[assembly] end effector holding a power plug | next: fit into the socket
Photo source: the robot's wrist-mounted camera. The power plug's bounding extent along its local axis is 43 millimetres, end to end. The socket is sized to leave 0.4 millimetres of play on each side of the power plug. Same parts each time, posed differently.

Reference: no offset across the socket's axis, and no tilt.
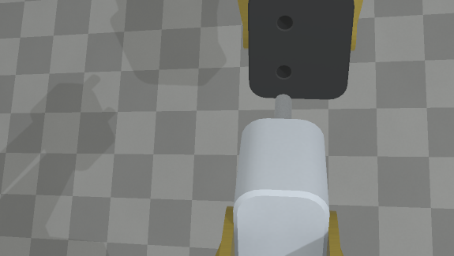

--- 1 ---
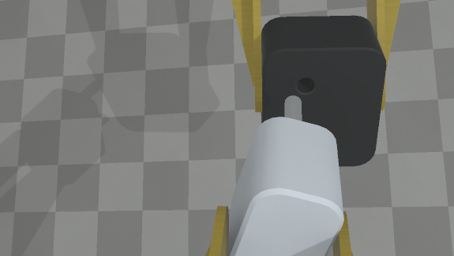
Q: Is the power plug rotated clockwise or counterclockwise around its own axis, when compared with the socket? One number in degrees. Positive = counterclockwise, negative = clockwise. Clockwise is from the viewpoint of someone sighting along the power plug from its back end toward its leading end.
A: -16
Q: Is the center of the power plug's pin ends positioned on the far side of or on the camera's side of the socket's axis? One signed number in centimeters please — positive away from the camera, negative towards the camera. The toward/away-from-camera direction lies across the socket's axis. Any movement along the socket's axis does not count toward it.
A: -0.3

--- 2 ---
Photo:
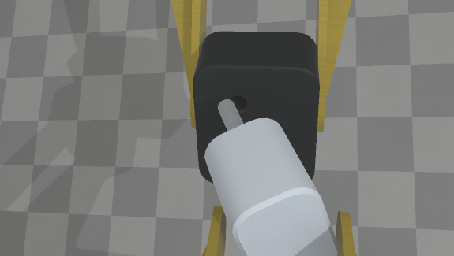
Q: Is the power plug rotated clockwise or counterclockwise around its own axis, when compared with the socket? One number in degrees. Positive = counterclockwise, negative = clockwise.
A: 17
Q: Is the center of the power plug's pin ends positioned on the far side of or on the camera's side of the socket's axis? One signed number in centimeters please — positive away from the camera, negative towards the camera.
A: -0.4

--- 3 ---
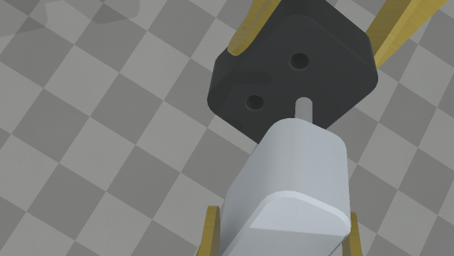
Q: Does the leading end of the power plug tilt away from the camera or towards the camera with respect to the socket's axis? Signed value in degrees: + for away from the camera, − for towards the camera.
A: -1
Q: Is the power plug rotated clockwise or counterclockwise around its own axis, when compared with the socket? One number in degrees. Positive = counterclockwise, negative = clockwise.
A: 14
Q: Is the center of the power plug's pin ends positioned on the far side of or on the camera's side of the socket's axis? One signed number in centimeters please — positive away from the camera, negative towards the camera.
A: 0.7

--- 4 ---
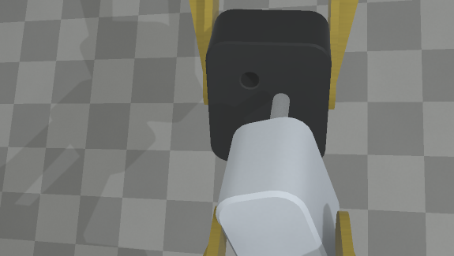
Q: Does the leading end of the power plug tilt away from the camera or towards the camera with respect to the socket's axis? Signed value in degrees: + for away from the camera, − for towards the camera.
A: -1
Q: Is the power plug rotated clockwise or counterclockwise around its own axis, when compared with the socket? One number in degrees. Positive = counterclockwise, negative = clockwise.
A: 19
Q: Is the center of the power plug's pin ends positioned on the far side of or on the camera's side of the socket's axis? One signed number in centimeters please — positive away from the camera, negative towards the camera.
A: 0.0

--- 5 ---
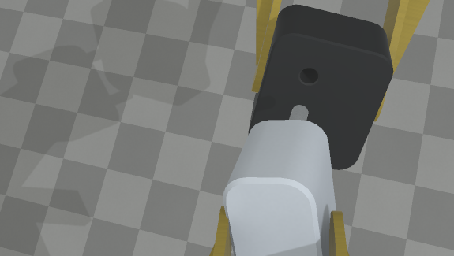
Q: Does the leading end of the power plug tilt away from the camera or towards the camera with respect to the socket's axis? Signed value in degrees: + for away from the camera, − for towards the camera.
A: 5
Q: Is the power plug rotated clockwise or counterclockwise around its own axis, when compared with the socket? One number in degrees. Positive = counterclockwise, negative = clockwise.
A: 22
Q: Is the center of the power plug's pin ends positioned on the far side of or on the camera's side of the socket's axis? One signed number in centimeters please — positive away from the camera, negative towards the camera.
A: 0.5

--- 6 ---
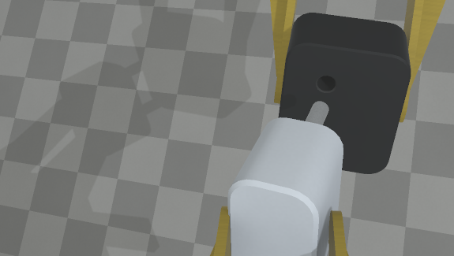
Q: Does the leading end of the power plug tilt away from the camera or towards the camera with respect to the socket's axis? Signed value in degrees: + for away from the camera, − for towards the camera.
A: 1
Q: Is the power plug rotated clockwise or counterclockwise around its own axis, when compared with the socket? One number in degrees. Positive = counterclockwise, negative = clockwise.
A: 5
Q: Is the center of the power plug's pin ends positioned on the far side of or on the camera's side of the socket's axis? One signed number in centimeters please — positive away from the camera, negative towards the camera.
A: 0.0

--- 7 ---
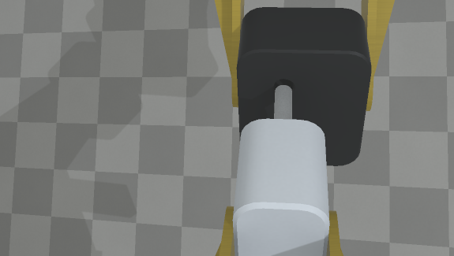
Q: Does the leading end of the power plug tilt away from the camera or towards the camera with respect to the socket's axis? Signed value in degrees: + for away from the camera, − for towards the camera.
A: 0
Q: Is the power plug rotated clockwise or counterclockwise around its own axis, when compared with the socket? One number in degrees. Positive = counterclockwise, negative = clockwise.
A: 0
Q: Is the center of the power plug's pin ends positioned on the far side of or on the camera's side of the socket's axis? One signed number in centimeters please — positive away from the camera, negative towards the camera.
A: 0.0
